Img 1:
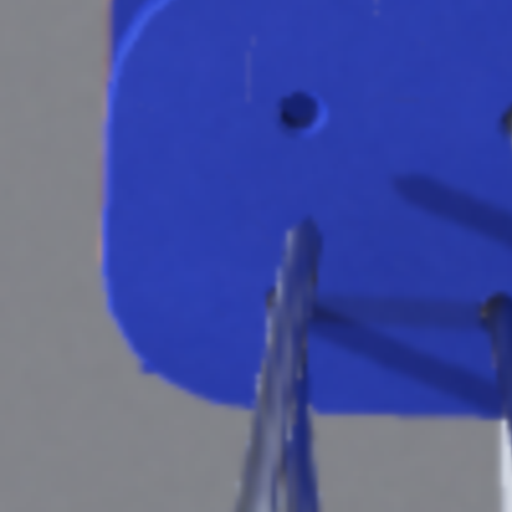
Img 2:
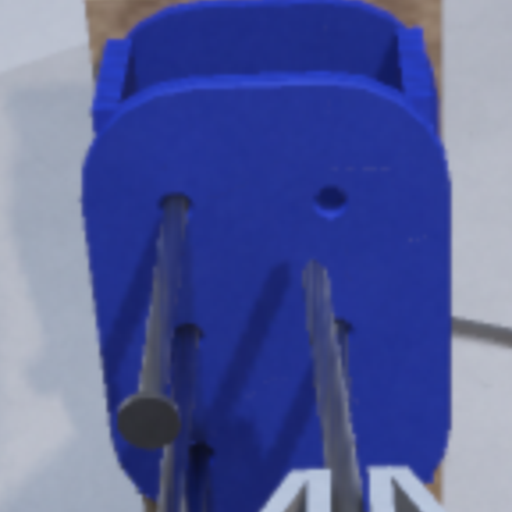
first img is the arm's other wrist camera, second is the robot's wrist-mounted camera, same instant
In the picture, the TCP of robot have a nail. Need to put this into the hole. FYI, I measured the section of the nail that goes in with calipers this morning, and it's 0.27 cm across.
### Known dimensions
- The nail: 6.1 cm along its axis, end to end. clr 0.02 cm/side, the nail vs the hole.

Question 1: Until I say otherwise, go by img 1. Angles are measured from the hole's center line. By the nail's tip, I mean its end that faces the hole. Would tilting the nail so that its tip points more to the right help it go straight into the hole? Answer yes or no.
no

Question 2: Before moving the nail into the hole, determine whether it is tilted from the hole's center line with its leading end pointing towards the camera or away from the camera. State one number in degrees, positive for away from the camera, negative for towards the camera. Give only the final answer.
+4

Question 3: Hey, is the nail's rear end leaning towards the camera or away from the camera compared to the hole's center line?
Towards

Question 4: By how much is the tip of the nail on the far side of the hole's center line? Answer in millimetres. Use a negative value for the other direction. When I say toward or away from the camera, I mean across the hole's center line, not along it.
+2.1
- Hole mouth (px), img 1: (300, 114)
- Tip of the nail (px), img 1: (308, 217)
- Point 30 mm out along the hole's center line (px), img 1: (320, 327)
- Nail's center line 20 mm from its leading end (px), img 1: (284, 352)
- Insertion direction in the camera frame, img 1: [-0.01, -0.53, 0.85]
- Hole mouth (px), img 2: (330, 202)
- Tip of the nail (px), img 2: (312, 259)
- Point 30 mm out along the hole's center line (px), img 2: (335, 353)
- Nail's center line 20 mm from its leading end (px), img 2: (324, 343)
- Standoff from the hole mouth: 11.9 mm
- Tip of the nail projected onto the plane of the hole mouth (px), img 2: (311, 204)
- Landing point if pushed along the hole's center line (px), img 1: (301, 139)
